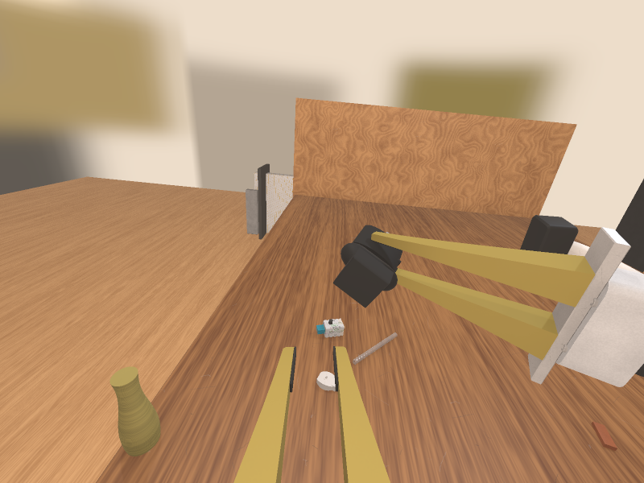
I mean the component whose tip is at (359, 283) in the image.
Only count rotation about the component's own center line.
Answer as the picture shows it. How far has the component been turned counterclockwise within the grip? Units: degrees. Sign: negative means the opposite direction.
-27
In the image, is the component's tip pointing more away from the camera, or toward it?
toward
